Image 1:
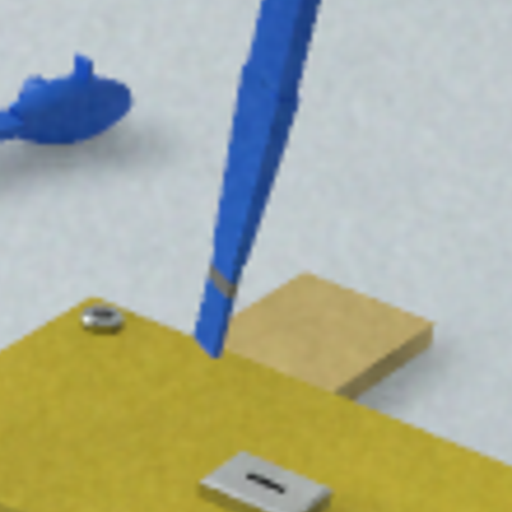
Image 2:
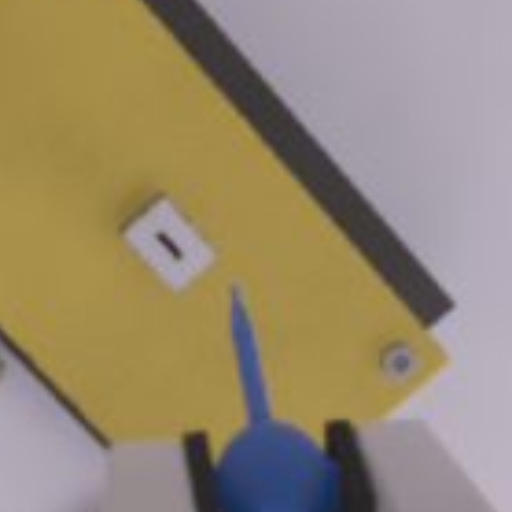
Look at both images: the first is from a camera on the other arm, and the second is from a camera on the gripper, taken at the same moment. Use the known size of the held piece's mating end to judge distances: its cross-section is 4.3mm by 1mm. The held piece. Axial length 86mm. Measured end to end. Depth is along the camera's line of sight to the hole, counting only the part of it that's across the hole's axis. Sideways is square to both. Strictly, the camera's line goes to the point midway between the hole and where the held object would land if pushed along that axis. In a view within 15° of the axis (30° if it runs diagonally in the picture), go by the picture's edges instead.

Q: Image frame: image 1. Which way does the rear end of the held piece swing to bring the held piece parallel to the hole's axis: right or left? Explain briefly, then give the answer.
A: Leading end at (206, 347)
30 mm back along its center line: (271, 82)
If it were straight, that would be at (233, 76)
The difference has a component of 37.7 px right
At about 10.43 px/mm, that's 37.7 / 10.43 = 3.6 mm
Its rear end leans asin(3.6 / 30) = 7° that way, so its leading end points left
So: left
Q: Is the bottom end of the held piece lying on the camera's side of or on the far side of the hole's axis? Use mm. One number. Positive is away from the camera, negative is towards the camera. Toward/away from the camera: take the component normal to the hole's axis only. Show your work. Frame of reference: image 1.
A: Image 1: leading end at (206, 347), hole at (266, 482)
Image 2: leading end at (236, 300), hole at (169, 245)
Let g be the gap along the axis, d the offset away from image 1's camera, and s the offset to the right in image 1
s ≈ -7.5 mm
In image 1 it looks 12.8 mm out along the axis: 0.85 g + 0.53 d + 0.01 s = 12.8
In image 2 it looks 4.0 mm across the axis (right is positive): -0.73 d - 0.69 s = 4.0
Solving: g = 14.1 mm, d = 1.6 mm
So: 1.6
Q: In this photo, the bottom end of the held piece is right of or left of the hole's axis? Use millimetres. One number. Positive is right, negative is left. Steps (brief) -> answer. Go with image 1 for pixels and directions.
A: Leading end at (206, 347), hole at (266, 482)
Gap along the axis ≈ 14.2 mm
Pushed straight in, it lands at (194, 466)
Its miss has a component of 72.7 px left
Scale that way ≈ 9.72 px/mm
Offset = 72.7 / 9.72 = 7.5 mm
So: -7.5
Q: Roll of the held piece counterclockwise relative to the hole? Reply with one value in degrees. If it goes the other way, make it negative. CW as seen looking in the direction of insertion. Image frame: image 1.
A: -29
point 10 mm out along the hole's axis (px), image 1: (275, 399)
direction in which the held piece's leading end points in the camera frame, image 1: [-0.18, 0.87, 0.46]
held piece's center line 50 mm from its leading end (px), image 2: (258, 413)
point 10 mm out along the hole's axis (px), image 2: (180, 264)
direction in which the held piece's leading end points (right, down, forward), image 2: [0.02, -0.30, 0.95]
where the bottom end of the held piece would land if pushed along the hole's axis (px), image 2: (219, 272)
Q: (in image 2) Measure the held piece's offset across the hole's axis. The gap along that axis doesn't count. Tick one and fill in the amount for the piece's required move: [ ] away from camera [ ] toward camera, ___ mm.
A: Toward camera, 6.6 mm
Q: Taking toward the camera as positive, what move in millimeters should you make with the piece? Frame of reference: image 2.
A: 6.6 mm
